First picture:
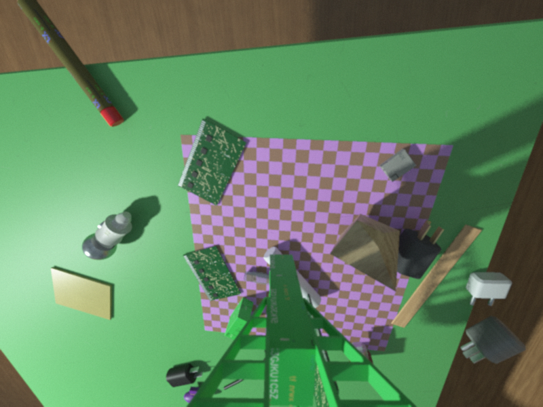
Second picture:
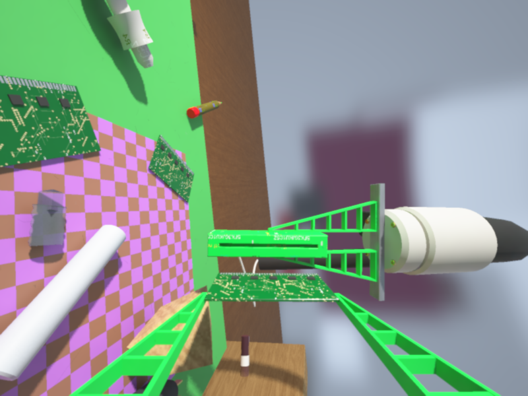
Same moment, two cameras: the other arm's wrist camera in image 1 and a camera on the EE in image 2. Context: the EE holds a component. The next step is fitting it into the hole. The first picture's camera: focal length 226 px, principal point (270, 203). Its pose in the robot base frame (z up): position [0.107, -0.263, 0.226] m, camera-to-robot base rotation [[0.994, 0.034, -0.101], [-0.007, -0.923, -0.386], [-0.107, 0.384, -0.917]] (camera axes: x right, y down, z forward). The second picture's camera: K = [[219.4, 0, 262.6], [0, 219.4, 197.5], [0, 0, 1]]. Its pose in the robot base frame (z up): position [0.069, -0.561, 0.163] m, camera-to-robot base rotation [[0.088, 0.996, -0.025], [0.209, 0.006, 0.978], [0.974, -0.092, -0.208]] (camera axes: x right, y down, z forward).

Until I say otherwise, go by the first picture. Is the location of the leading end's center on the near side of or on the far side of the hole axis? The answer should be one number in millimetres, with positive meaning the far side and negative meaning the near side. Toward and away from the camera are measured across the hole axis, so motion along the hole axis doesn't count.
+3.9

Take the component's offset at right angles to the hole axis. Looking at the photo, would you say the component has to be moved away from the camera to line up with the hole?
No

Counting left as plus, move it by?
21.8 mm

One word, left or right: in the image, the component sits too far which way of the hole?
right
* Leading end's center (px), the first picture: (318, 328)
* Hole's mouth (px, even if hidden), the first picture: (283, 326)
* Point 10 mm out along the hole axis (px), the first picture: (282, 340)
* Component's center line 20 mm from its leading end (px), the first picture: (317, 356)
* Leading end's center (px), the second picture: (268, 274)
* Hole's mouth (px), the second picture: (268, 245)
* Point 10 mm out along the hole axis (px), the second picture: (269, 248)
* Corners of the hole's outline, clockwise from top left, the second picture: (219, 243), (317, 244), (317, 248), (219, 247)
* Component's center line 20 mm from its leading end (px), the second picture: (269, 283)
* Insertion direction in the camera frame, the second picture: [-0.03, 0.03, 1.00]
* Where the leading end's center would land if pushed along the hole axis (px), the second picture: (267, 273)
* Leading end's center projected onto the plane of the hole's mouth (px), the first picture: (319, 326)

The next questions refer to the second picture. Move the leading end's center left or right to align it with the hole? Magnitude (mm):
0.7 mm right
